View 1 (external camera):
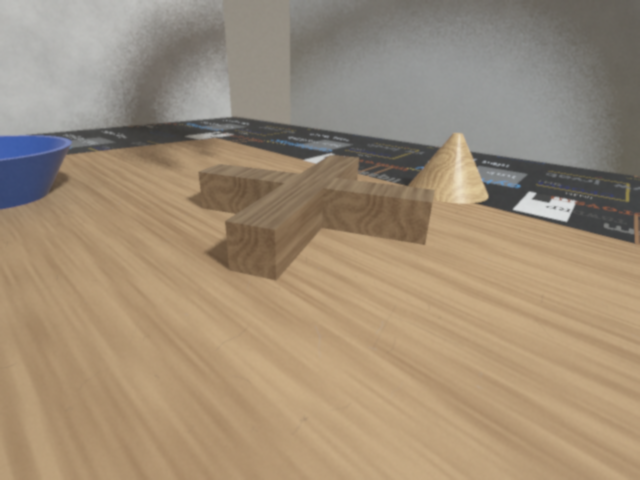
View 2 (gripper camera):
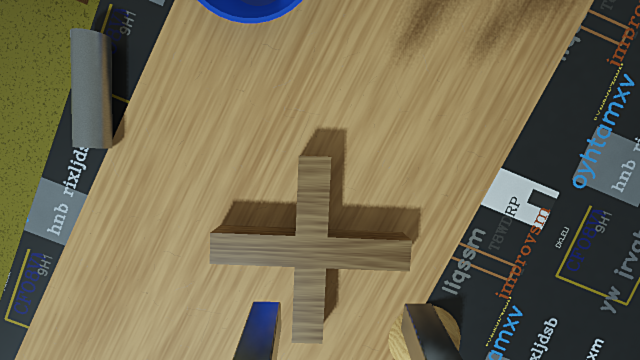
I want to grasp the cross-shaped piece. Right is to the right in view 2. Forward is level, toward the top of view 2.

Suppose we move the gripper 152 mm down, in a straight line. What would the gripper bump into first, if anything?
The cross-shaped piece

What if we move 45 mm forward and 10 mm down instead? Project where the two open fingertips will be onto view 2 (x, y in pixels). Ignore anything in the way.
(282, 184) and (397, 186)

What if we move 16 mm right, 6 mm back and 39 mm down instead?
(322, 284) and (411, 285)
